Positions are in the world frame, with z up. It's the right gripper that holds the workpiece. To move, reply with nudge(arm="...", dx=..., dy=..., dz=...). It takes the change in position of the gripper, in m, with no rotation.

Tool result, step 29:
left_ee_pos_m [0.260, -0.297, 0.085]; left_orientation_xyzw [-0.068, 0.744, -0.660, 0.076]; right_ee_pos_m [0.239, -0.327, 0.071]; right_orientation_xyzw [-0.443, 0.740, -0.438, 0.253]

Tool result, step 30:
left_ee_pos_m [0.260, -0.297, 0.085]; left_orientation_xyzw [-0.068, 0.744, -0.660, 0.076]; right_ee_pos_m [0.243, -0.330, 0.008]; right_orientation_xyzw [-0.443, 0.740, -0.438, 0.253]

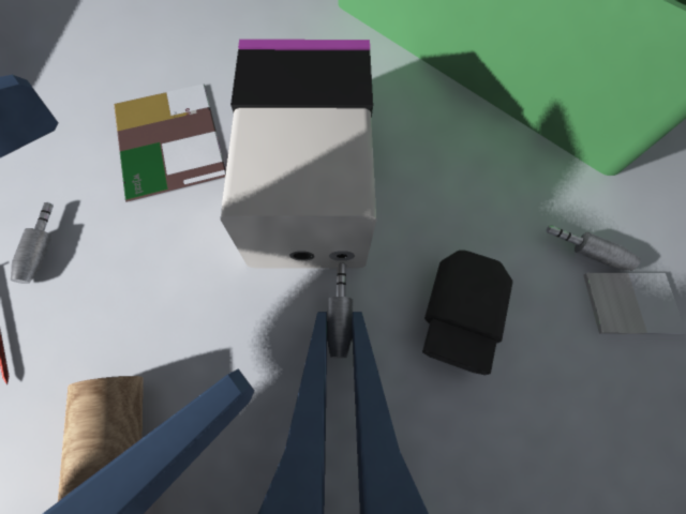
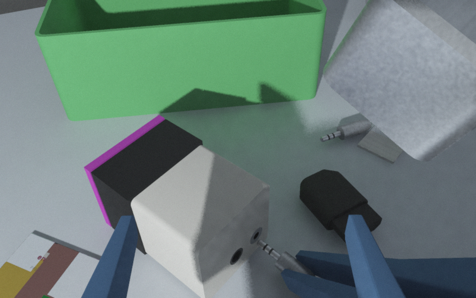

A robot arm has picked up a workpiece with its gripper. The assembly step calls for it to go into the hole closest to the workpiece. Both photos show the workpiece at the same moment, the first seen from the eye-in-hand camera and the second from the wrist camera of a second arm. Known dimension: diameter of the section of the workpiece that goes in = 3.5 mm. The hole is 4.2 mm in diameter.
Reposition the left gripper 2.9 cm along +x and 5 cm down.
nudge(arm="left", dx=0.029, dy=0.000, dz=-0.050)
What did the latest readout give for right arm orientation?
[-0.443, 0.740, -0.438, 0.253]
